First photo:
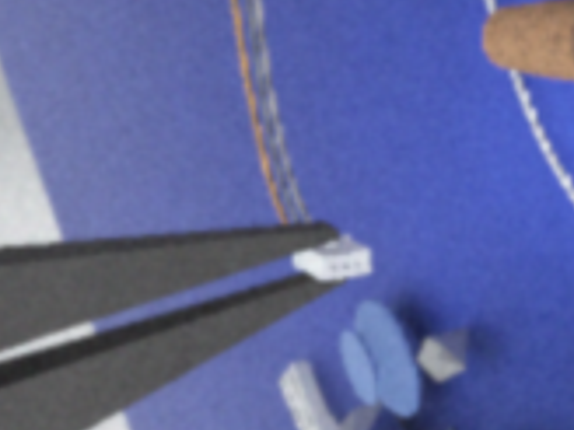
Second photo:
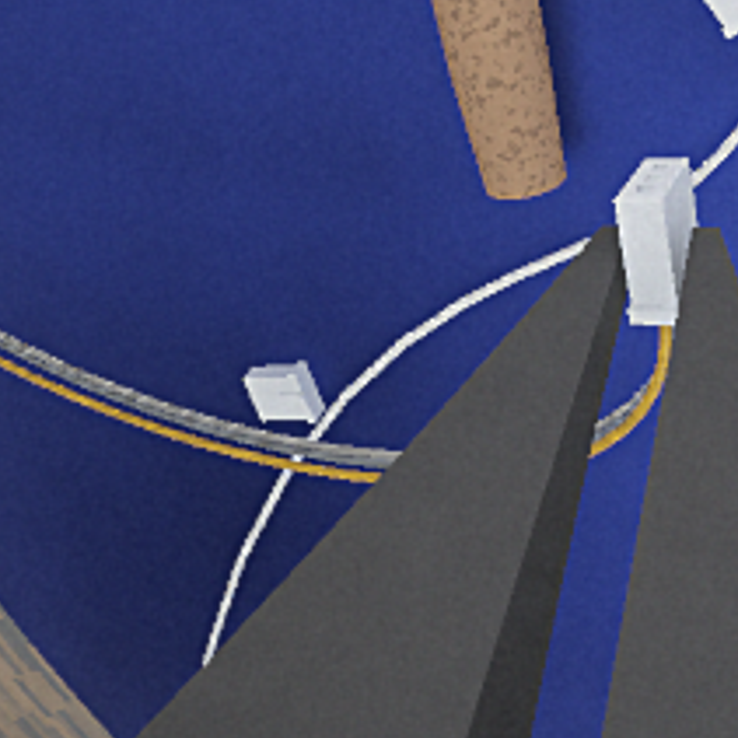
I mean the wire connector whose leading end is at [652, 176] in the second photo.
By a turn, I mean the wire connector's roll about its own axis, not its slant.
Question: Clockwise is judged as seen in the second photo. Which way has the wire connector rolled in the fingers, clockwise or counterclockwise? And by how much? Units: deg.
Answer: clockwise, 10°
